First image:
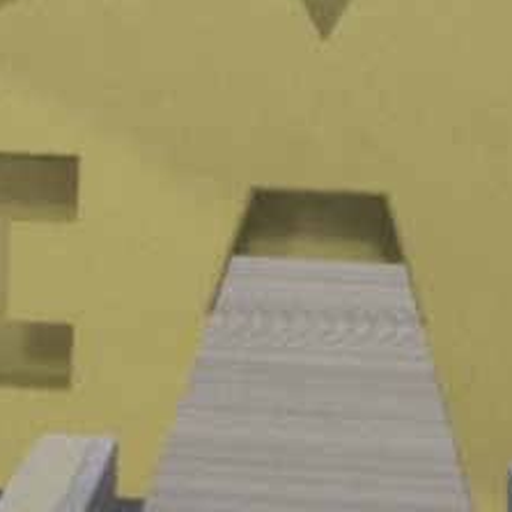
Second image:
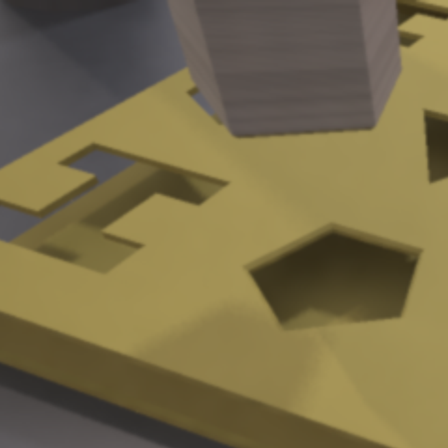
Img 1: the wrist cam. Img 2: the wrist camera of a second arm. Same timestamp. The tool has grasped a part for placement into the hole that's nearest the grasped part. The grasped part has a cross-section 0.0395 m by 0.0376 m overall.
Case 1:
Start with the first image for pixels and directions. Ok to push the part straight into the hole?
Yes. It's lined up and straight, so push it straight in.
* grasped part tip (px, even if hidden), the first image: (314, 375)
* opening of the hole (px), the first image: (316, 285)
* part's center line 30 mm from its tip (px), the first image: (310, 486)
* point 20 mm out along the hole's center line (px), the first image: (315, 323)
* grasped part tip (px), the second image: (302, 95)
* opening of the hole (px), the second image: (337, 275)
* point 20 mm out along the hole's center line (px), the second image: (321, 197)
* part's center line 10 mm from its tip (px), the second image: (291, 39)
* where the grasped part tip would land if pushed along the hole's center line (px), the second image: (337, 274)
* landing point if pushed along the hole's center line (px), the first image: (316, 284)
